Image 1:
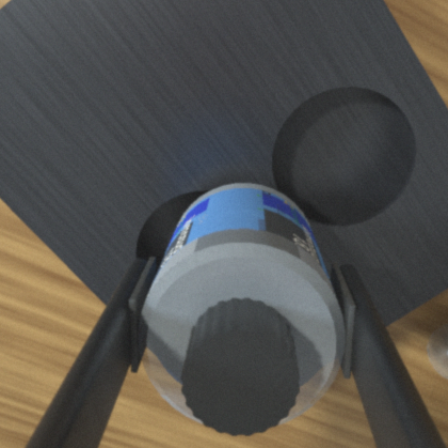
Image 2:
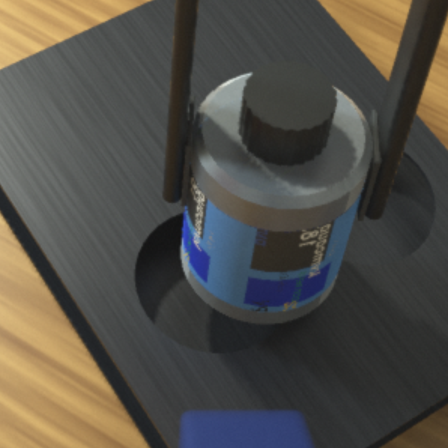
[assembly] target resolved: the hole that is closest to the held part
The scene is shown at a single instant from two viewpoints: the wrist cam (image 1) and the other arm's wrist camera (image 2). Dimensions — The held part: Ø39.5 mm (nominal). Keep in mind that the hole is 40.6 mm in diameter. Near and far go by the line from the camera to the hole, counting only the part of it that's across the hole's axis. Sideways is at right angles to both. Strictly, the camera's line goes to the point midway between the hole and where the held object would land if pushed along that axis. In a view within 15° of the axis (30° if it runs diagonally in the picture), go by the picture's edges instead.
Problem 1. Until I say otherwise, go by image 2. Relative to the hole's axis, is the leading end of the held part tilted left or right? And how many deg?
Right, 6 degrees
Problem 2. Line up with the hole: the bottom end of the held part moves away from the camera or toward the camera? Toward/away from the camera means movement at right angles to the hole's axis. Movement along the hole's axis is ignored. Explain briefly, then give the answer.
Image 2: leading end at (258, 260), hole at (213, 278)
Image 1: leading end at (243, 249), hole at (206, 255)
Let g be the gap along the axis, d the offset away from image 2's camera, and s the offset to the right in image 2
s ≈ 9.1 mm
In image 2 it looks 8.2 mm out along the axis: 0.44 g + 0.9 d - 0.03 s = 8.2
In image 1 it looks -1.5 mm out along the axis: 0.47 g - 0.85 d + 0.24 s = -1.5
Solving: g = 4.9 mm, d = 7.0 mm
Final answer: Toward
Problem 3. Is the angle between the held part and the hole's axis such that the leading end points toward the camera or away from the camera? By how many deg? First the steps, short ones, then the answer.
If it were straight, the held part would be seen about 28° from end-on
It's seen about 34° from end-on
Its tail end leans 34 - 28 = 6° away from the camera, so its leading end points toward the camera
Final answer: Toward, 6 degrees
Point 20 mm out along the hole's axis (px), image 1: (205, 292)
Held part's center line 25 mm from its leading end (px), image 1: (242, 286)
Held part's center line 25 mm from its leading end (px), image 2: (269, 202)
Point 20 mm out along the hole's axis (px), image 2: (225, 243)
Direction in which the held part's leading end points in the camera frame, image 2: [0.01, 0.62, 0.79]
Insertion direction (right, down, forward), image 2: [-0.05, 0.51, 0.86]
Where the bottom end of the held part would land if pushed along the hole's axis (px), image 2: (255, 268)
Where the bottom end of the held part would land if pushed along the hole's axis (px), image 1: (242, 242)
